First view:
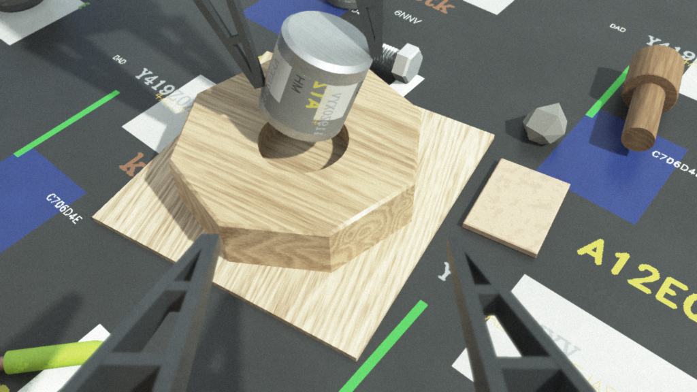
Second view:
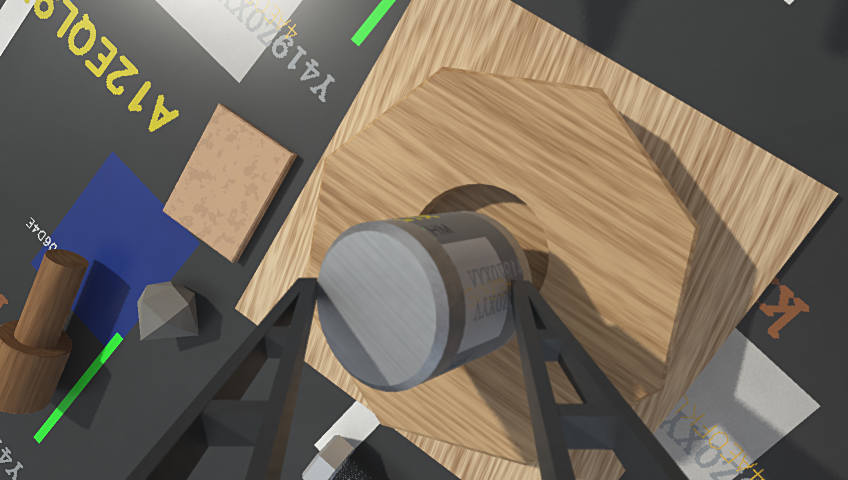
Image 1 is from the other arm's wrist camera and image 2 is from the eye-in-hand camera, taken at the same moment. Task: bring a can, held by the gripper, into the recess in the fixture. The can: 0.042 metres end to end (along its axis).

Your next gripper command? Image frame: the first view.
Tilt the can's back end 21 deg to the left, pivoting on its leading end. Move the can 6 mm toward the viewer. Then slide it straight in.

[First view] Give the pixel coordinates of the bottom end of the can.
(300, 113)

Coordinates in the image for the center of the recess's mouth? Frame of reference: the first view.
(303, 139)

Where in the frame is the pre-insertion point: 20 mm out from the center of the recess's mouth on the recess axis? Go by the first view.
(300, 106)

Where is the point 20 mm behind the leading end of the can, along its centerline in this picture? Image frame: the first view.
(313, 79)

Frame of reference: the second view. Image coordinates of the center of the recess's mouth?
(476, 255)

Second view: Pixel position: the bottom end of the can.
(471, 281)

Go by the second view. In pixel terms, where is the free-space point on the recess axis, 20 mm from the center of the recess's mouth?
(461, 262)

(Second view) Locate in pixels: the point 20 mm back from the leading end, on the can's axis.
(429, 293)

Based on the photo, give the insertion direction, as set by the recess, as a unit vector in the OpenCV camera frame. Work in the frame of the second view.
[0.26, -0.07, 0.96]

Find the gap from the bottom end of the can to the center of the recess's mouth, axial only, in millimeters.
10

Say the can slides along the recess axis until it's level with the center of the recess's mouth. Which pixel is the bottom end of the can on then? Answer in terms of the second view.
(478, 276)

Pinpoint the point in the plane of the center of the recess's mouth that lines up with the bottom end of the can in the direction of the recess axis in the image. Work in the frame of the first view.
(301, 129)

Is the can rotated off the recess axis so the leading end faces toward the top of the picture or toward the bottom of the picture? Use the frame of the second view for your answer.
up

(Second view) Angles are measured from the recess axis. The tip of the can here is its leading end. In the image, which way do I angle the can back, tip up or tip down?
Tip down

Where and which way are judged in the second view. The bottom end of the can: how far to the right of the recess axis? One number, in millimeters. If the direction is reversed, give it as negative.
1
